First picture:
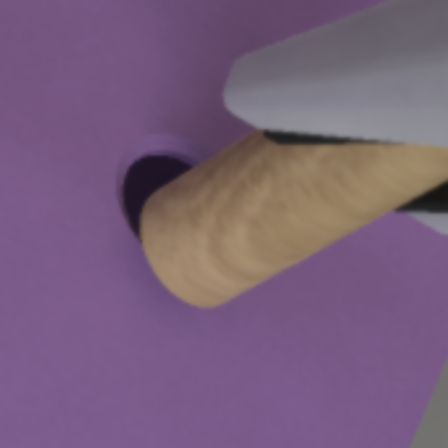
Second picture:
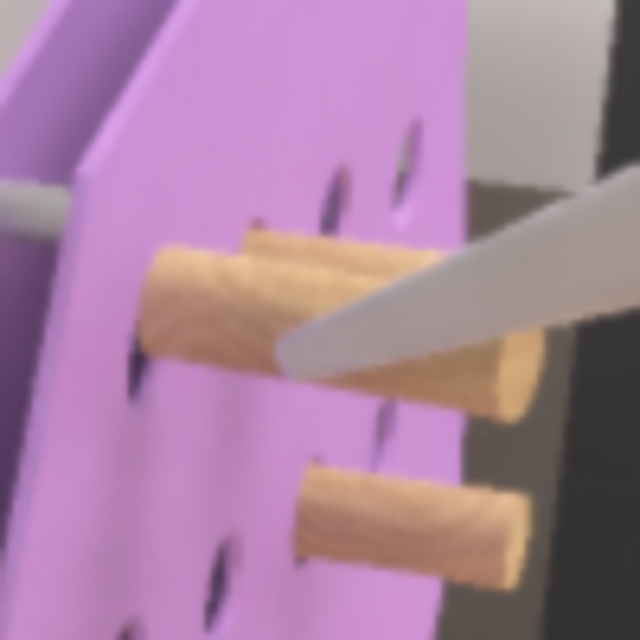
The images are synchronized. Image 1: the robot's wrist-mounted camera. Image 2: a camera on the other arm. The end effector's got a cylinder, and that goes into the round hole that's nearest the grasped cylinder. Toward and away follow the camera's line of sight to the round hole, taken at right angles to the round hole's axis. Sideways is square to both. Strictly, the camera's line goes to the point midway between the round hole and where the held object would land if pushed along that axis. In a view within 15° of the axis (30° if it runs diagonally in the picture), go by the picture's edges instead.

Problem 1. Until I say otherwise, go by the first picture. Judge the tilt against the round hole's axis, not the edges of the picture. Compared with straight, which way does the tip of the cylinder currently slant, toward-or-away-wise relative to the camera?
Toward the camera

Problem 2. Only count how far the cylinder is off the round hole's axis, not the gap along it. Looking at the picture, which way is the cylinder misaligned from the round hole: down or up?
Down

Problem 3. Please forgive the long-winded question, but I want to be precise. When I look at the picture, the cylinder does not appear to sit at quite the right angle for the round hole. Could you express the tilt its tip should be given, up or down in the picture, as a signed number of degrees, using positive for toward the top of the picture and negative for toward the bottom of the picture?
-8°

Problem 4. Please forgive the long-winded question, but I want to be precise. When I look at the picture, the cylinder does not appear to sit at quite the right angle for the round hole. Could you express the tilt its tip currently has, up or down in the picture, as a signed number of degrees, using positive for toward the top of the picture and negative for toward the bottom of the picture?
+8°

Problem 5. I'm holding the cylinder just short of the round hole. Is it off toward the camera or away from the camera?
It's off toward the camera.

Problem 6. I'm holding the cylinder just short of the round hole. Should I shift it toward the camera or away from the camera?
I should shift it away from the camera.

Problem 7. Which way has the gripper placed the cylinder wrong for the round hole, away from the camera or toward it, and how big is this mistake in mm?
Toward the camera, 3.5 mm.
